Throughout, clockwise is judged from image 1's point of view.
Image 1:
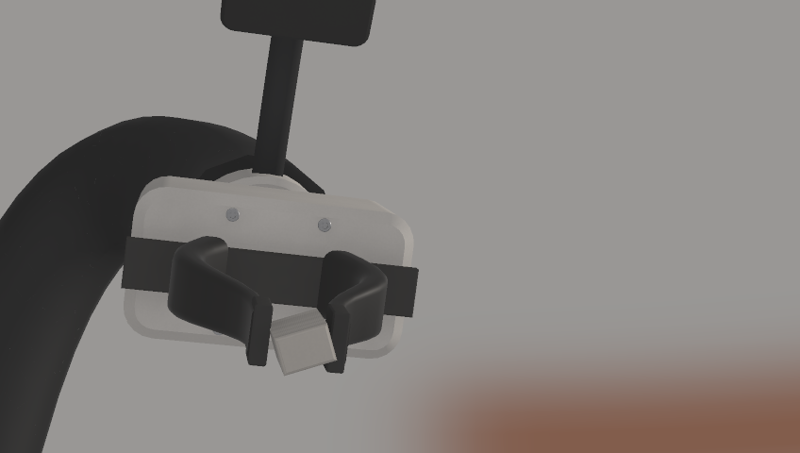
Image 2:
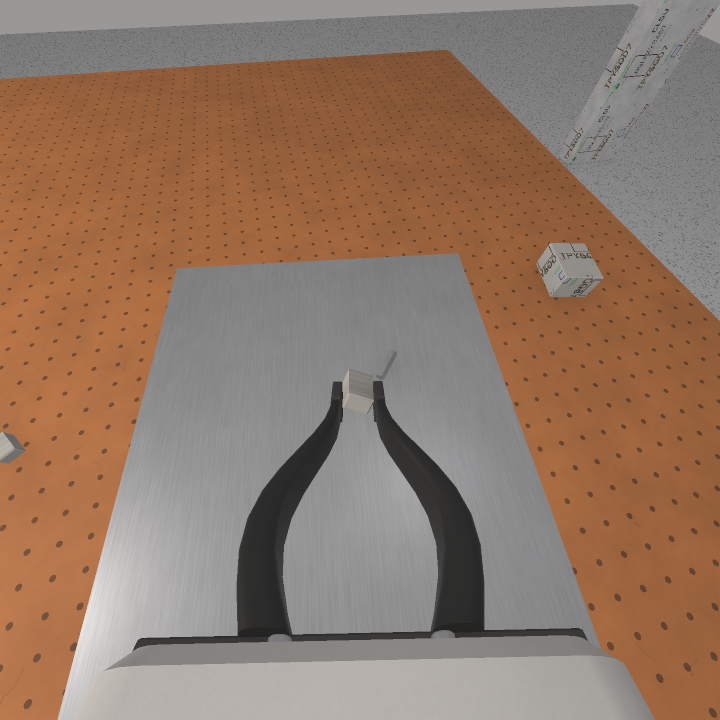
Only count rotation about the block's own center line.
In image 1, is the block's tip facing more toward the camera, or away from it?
Toward

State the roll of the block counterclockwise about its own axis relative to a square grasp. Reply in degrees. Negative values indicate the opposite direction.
22
